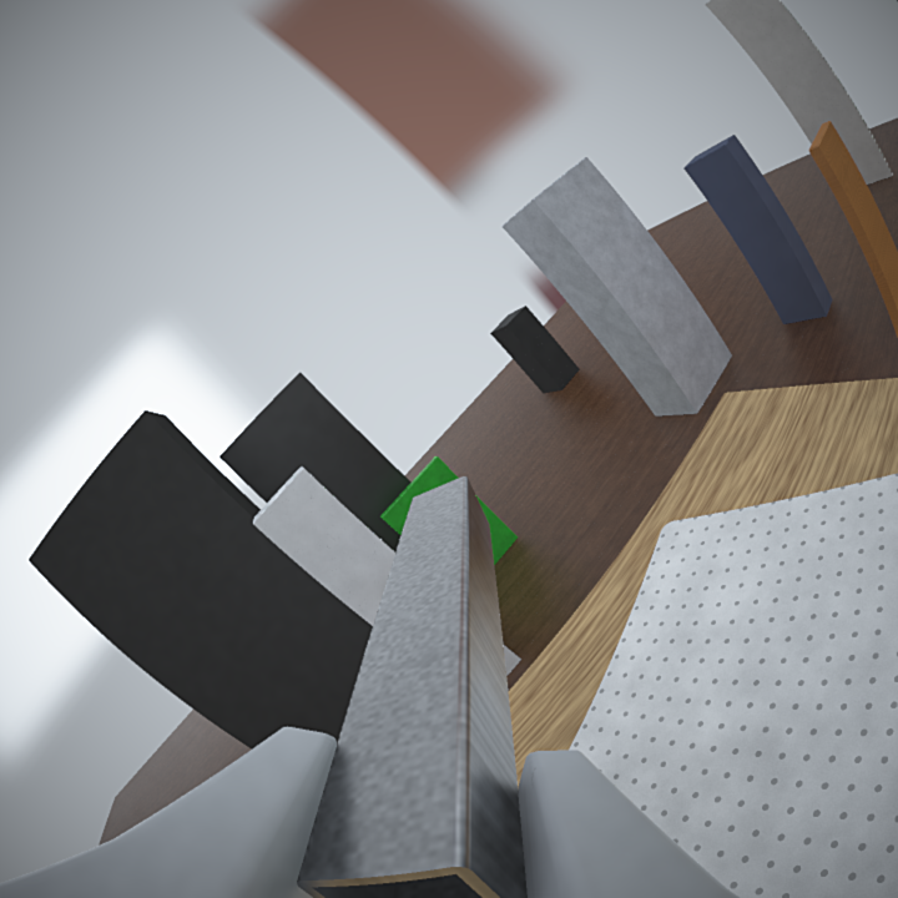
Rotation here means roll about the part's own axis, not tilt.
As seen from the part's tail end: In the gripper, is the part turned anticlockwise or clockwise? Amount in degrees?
28.7 degrees anticlockwise

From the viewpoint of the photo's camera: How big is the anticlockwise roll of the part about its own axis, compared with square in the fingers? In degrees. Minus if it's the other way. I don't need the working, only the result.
+28.7

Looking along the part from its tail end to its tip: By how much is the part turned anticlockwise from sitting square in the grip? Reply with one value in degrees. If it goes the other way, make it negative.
+28.7
